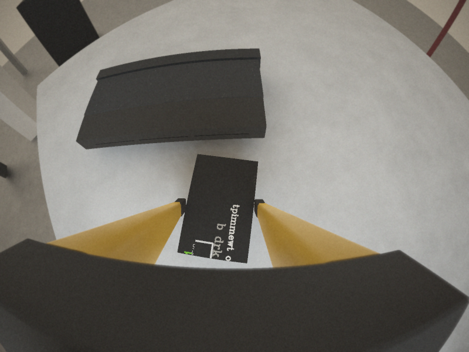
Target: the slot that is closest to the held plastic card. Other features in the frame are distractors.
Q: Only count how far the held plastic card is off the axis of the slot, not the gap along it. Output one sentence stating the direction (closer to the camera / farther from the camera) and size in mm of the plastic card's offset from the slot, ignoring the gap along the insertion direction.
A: The plastic card is 11.1 mm closer to the camera.
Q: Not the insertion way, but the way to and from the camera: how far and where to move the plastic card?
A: 11.1 mm farther from the camera
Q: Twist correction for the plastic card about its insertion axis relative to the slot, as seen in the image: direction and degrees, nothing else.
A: counterclockwise 3.3°
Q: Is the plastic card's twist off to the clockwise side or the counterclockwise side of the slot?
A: clockwise
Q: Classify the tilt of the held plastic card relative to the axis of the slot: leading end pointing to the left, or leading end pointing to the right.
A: Right
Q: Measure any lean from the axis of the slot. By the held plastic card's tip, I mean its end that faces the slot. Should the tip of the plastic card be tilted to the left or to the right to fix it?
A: The tip should be tilted to the left.
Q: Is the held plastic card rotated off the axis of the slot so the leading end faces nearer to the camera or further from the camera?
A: Further
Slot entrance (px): x=221, y=134
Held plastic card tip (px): x=227, y=157
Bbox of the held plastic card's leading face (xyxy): [198, 154, 256, 161]
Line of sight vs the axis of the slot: 59.2°
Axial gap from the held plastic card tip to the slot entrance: 30.0 mm
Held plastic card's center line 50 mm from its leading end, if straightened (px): x=228, y=214
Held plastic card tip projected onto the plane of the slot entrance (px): x=227, y=128
